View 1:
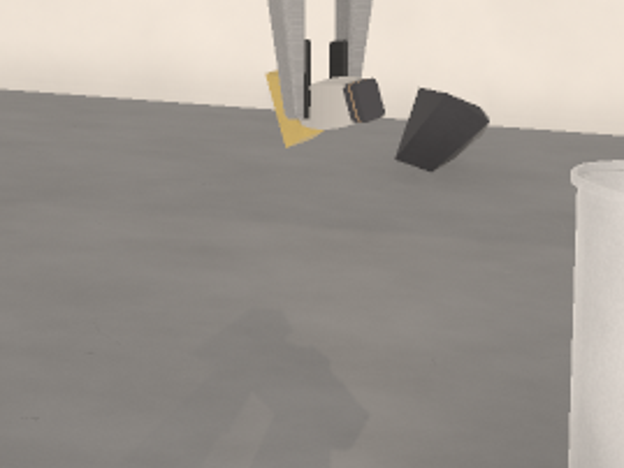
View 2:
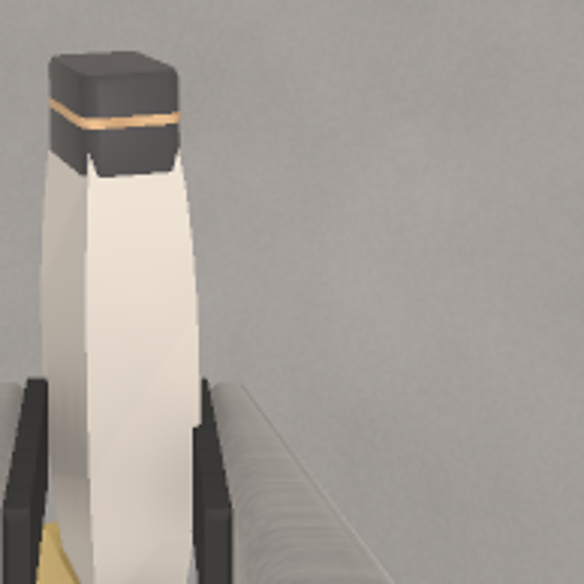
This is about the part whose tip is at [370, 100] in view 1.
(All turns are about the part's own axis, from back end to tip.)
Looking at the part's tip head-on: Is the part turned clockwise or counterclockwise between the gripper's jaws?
Counterclockwise
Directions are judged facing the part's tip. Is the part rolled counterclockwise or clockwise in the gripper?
Counterclockwise
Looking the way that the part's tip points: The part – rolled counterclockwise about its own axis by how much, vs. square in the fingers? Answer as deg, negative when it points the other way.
-17
